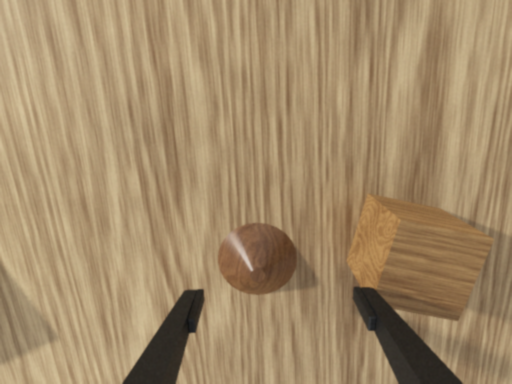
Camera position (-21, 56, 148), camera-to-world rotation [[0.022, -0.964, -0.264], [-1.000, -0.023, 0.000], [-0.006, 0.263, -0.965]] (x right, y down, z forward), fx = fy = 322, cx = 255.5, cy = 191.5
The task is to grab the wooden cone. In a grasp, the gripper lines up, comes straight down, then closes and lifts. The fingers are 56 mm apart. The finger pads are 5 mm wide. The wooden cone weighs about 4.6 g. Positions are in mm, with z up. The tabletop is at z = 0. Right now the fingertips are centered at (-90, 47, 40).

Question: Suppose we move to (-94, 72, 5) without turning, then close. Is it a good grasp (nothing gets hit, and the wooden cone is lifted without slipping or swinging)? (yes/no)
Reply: no

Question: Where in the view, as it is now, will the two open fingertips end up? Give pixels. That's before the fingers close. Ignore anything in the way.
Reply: (164, 260) and (279, 258)

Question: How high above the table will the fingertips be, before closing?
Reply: 5 mm

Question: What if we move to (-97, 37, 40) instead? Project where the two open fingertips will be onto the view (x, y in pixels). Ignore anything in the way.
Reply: (231, 311) and (378, 309)

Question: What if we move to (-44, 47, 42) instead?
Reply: (200, 177) and (368, 174)

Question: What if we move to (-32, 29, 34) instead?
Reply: (255, 139) and (416, 136)
